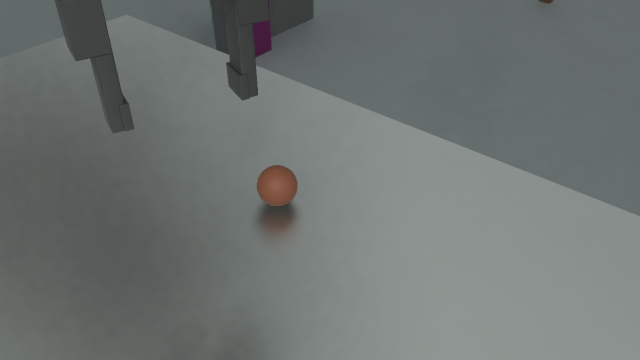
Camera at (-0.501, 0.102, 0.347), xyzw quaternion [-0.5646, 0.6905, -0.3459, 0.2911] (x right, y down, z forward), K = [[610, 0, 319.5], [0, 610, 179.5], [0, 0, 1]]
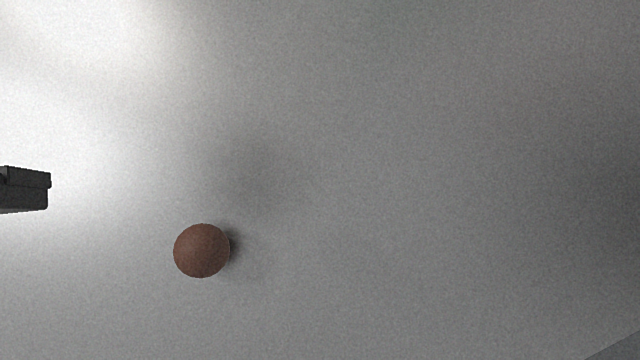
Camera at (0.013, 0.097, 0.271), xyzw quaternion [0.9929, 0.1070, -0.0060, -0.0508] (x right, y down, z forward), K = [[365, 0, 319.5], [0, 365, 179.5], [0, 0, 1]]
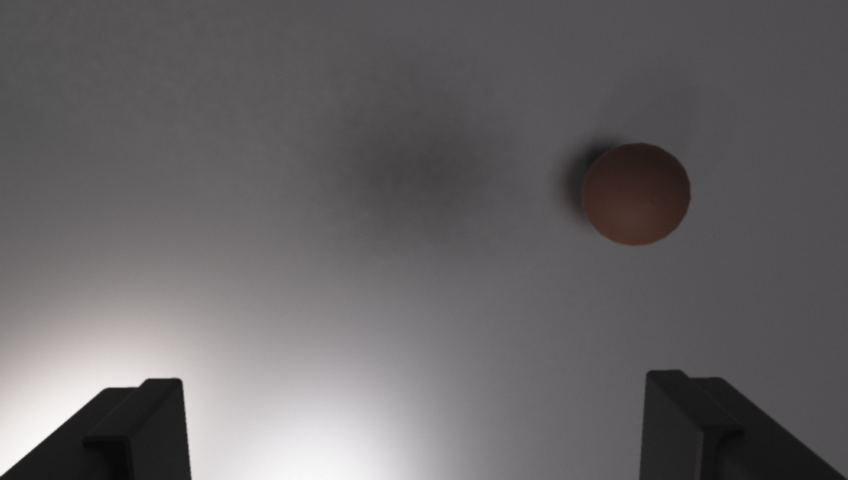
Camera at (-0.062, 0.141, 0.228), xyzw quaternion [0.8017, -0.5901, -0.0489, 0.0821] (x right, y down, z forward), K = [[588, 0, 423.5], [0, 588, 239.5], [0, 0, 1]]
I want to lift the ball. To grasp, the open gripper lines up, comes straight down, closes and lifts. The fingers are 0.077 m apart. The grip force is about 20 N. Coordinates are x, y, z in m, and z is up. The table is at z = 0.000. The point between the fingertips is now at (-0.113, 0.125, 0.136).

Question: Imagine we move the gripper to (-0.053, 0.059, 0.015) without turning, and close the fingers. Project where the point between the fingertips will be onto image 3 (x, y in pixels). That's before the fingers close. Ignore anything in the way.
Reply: (637, 170)

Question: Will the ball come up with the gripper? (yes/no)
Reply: yes

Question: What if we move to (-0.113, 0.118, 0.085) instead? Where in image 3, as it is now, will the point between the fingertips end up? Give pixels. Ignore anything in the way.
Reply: (443, 347)

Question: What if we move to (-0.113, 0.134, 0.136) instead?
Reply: (365, 429)

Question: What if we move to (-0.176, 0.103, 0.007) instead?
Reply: (419, 426)

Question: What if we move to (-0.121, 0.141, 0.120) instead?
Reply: (327, 418)
